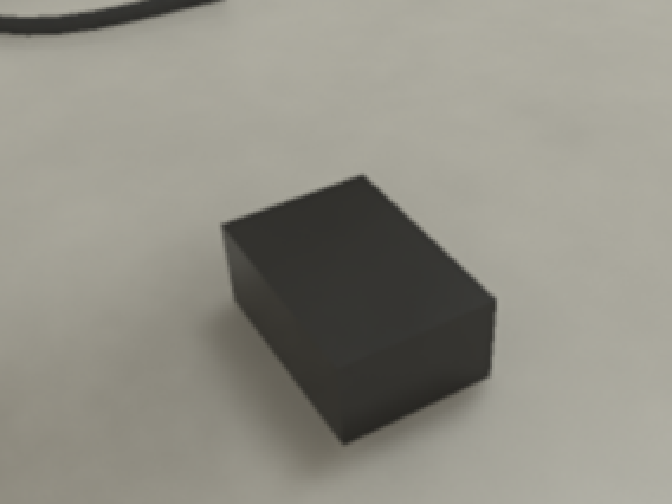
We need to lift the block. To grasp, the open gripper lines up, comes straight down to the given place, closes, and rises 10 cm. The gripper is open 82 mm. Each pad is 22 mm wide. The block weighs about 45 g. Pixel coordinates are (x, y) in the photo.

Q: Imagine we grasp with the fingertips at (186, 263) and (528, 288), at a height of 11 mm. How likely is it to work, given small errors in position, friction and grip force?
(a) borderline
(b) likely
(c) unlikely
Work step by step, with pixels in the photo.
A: Way in: clear.
The fingers overlap it by 13 mm from their tips.
Width at the pads: 58 mm
Once gripped, the pads press on it about 10° from head-on.
Weight: about 45 g
Center of mass: (354, 299), 11 mm horizontally from the middle of where it's gripped
The pads can hold that.
Answer: b
